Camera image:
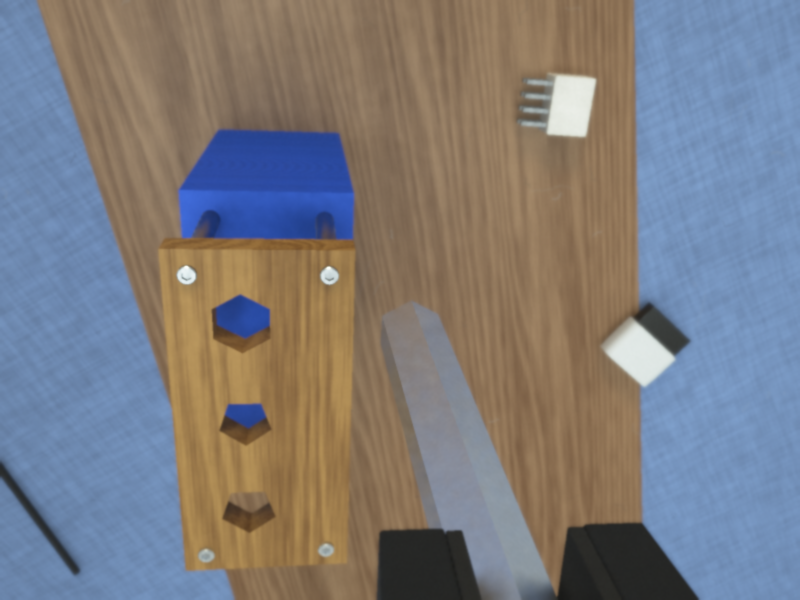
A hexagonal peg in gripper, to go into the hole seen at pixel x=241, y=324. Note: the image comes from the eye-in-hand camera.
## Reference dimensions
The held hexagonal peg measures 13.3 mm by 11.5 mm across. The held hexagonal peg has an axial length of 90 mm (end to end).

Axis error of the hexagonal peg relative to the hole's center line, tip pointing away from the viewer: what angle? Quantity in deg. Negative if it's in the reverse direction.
-6
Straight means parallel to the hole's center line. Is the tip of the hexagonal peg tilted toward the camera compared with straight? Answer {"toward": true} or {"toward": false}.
{"toward": true}
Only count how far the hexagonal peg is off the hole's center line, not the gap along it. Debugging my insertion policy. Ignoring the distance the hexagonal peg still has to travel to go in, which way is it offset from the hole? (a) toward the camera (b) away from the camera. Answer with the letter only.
a
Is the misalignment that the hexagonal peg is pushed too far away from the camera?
No
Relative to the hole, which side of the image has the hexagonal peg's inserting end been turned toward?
Left
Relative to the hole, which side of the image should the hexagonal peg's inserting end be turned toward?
Right
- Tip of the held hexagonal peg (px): [409, 328]
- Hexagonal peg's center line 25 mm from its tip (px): [434, 402]
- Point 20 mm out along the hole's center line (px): [232, 367]
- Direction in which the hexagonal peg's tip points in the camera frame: [-0.16, -0.48, 0.86]
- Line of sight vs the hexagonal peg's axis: 33°
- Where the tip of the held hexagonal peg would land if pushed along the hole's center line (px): [400, 302]
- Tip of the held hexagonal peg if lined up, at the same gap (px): [235, 353]
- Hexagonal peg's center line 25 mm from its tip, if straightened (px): [428, 390]
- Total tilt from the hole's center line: 7°
